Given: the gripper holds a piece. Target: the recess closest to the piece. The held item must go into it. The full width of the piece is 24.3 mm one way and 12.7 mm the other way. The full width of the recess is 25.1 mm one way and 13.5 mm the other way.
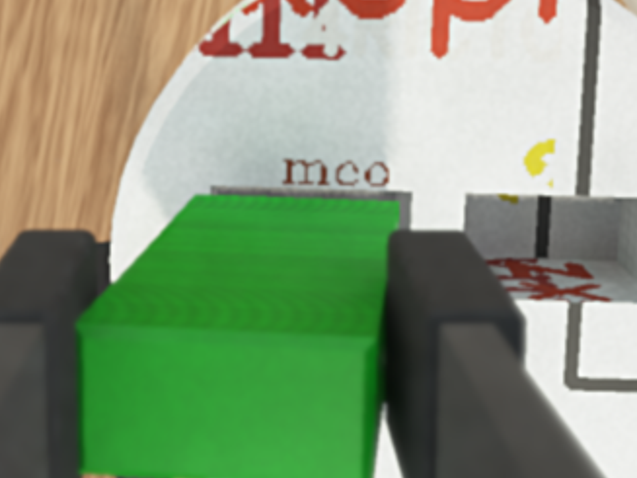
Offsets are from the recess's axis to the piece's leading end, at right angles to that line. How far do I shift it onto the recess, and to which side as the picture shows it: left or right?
1.8 mm to the right

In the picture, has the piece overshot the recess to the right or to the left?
It has overshot to the left.

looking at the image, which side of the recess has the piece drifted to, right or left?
left

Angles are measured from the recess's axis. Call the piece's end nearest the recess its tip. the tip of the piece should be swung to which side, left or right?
left

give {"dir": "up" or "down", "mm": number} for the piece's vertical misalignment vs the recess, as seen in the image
{"dir": "up", "mm": 0.7}
